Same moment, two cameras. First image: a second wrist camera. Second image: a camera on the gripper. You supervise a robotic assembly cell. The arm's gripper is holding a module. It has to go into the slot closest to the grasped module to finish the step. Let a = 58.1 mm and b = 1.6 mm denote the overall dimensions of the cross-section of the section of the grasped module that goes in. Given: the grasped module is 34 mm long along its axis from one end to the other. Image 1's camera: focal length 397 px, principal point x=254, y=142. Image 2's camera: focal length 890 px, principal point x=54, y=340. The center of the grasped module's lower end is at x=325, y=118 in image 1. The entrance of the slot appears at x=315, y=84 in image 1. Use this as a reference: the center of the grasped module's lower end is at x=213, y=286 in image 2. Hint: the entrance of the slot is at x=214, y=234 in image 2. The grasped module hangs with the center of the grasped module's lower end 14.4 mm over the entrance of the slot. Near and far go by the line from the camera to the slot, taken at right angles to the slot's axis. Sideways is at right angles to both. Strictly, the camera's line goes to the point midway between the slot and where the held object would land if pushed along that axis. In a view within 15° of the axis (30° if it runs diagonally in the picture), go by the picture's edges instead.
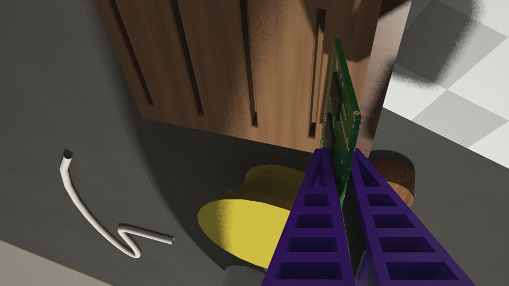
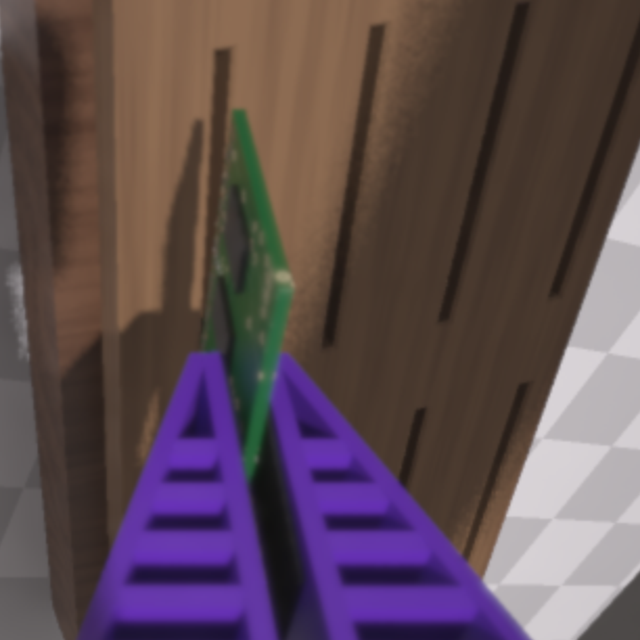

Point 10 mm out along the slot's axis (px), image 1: x=309, y=104
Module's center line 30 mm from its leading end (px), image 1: x=338, y=189
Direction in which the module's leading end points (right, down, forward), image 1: [0.01, -0.70, 0.72]
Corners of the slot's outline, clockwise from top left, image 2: x=216, y=52, x=233, y=49, x=212, y=376, x=199, y=379
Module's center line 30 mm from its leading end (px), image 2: x=241, y=448
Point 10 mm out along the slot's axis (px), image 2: x=241, y=265
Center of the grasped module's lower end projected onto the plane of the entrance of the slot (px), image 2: x=176, y=239
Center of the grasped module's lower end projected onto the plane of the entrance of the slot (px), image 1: x=333, y=88
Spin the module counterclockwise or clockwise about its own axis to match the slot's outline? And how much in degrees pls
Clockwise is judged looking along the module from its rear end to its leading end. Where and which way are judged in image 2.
Counterclockwise, 1°
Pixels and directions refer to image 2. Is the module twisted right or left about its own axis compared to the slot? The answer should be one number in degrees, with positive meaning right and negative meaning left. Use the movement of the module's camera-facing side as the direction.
+1
